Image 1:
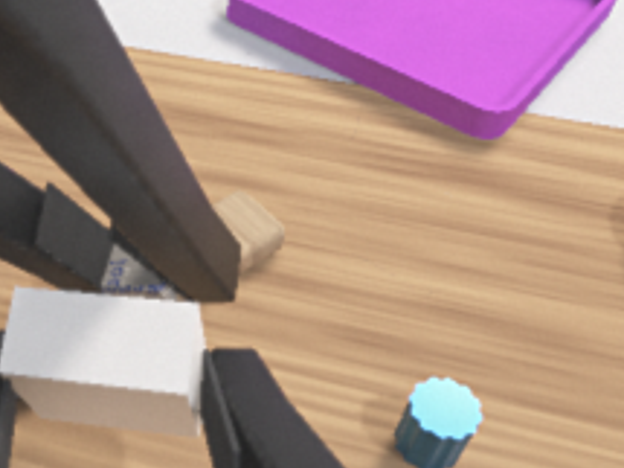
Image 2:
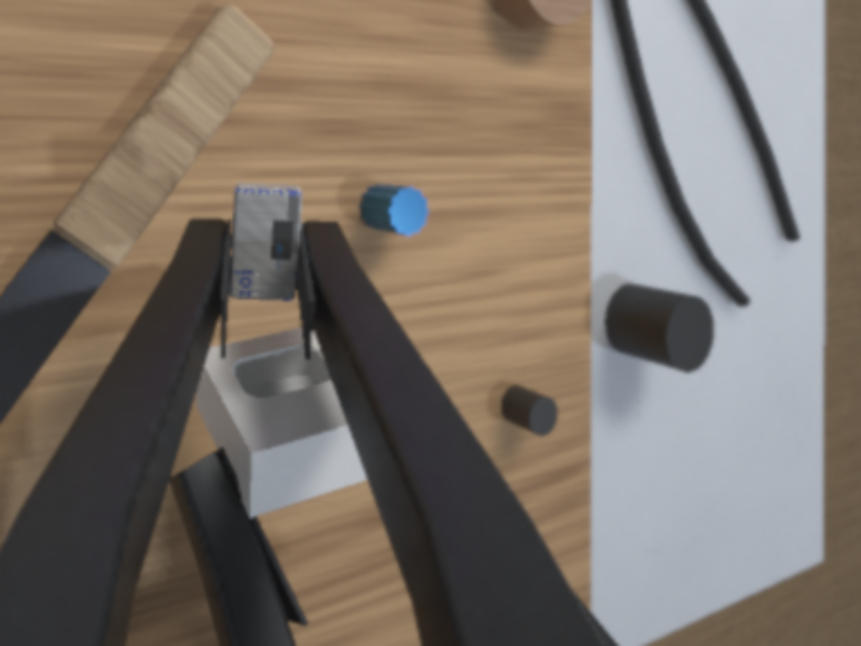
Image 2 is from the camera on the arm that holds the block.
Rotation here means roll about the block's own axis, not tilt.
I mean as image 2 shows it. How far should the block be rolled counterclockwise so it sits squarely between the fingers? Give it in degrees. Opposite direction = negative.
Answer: 0
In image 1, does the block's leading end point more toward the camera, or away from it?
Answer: toward
